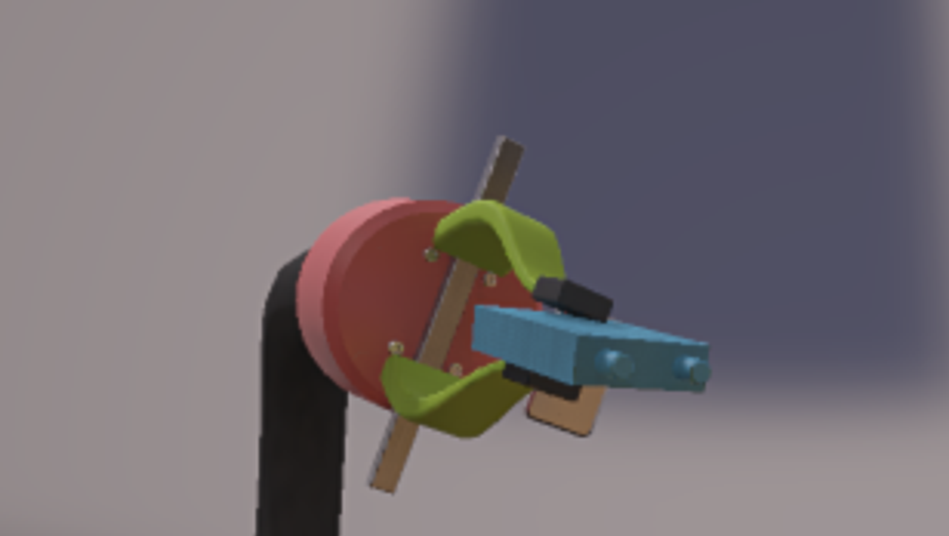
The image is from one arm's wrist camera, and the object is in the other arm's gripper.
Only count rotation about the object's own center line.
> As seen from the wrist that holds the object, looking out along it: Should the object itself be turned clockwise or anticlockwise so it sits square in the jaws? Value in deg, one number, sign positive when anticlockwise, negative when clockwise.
17
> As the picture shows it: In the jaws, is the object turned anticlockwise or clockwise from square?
Anticlockwise
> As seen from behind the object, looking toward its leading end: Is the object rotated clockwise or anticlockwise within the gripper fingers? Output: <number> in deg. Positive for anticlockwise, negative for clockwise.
-17
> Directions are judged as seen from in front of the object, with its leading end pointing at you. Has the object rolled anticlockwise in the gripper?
Yes
